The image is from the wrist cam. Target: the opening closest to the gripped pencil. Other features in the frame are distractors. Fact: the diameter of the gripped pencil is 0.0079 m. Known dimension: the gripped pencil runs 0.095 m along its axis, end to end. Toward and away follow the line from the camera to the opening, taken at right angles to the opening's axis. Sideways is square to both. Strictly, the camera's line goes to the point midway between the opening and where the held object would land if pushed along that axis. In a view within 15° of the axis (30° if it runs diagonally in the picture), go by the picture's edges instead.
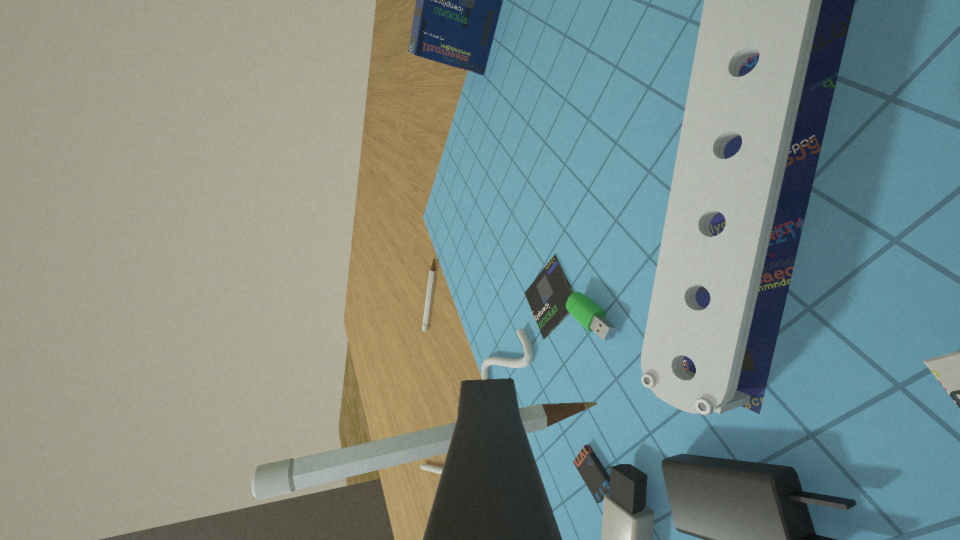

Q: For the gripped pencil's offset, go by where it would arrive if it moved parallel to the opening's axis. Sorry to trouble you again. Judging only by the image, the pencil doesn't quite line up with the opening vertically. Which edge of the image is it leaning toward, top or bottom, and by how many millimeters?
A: Bottom, 4.4 mm

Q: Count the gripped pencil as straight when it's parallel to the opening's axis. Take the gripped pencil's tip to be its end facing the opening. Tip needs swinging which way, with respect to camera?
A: Away from the camera.

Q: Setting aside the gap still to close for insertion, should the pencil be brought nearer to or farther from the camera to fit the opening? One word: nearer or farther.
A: nearer

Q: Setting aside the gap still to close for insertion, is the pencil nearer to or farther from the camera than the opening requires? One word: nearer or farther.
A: farther
